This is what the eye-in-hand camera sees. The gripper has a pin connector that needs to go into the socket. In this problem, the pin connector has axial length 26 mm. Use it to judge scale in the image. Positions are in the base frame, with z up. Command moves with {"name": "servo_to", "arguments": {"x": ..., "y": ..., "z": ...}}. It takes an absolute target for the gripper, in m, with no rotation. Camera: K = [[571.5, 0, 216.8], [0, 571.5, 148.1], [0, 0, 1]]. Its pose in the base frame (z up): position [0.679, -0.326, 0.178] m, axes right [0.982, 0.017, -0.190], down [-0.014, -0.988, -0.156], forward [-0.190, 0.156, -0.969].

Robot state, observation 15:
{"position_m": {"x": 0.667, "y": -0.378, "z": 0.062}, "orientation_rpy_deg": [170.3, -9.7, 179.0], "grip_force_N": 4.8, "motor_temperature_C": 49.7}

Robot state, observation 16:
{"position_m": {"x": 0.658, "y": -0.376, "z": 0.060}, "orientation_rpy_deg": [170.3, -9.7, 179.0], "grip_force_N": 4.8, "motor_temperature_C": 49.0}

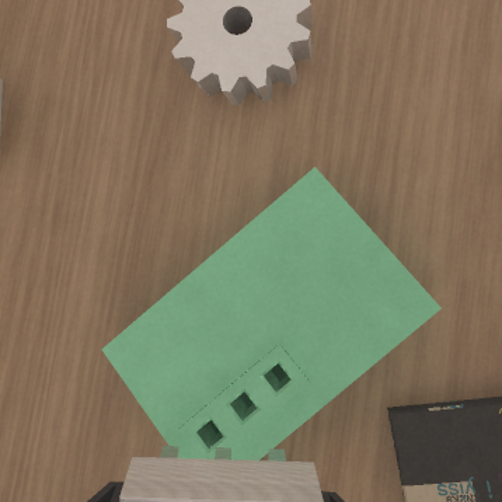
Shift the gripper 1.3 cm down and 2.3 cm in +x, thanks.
{"name": "servo_to", "arguments": {"x": 0.681, "y": -0.376, "z": 0.047}}

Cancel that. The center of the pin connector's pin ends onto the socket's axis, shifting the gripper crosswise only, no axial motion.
{"name": "servo_to", "arguments": {"x": 0.659, "y": -0.372, "z": 0.060}}
